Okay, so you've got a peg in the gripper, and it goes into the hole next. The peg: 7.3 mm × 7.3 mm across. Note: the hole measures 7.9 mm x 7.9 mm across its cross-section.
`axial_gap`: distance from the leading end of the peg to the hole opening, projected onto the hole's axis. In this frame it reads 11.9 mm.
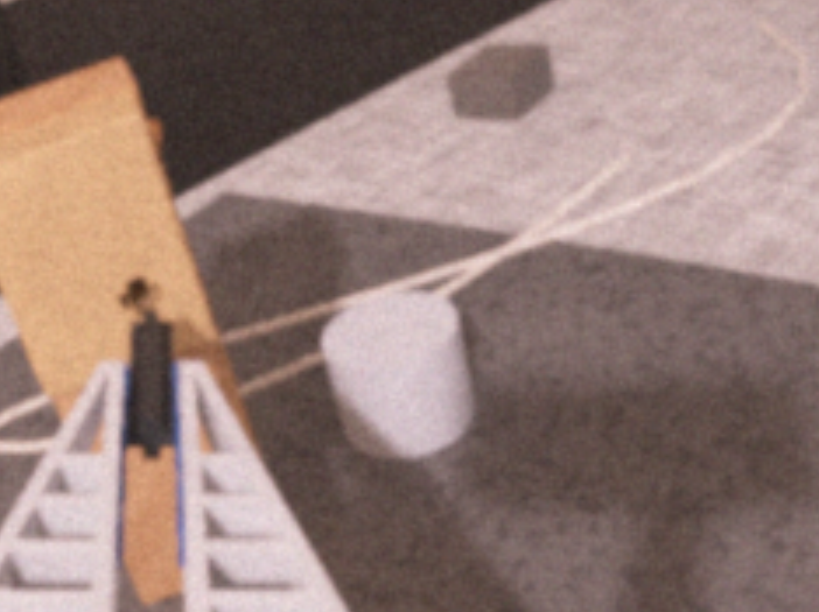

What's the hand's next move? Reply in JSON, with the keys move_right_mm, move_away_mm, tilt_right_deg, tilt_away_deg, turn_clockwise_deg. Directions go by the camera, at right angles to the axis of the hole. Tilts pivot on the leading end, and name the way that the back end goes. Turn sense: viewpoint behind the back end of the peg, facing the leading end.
{"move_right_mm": 0.0, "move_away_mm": -0.3, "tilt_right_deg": 9, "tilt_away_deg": 0, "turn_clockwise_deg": -18}
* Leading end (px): [151, 327]
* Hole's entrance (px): [141, 298]
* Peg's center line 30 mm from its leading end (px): [151, 423]
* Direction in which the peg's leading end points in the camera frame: [0.00, -0.48, 0.88]
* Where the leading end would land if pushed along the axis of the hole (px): [142, 299]
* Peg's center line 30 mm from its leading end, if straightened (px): [179, 414]
